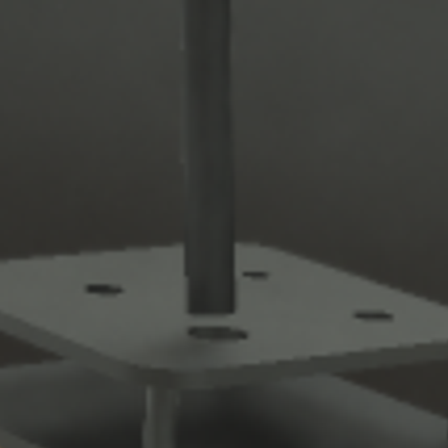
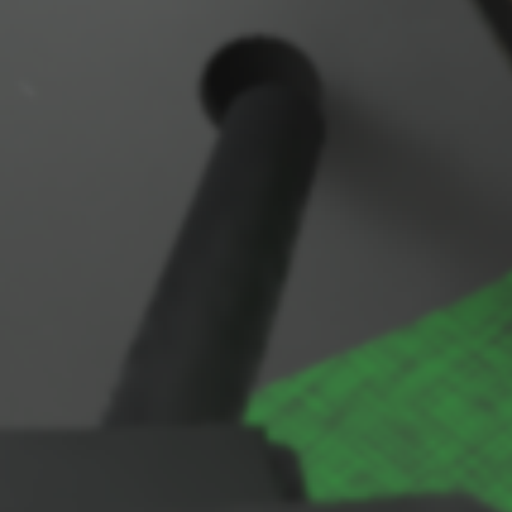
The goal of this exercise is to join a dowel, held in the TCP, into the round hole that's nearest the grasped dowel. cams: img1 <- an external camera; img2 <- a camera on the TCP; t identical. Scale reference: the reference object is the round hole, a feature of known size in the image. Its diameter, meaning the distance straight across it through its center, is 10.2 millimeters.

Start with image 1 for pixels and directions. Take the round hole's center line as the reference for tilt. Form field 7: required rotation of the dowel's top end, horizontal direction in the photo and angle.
Right, 4.7°

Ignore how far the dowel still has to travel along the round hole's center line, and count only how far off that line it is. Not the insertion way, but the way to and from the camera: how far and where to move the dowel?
1.9 mm farther from the camera

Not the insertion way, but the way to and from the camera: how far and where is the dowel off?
1.9 mm too close to the camera

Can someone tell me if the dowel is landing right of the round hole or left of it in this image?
It's landing left of it.
